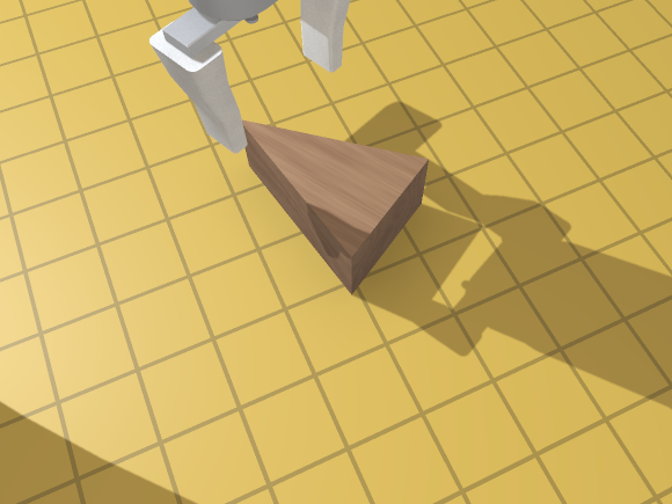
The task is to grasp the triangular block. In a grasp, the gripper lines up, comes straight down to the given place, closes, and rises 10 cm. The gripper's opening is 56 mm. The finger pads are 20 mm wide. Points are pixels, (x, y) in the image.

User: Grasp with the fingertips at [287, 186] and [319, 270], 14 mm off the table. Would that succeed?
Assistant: No.
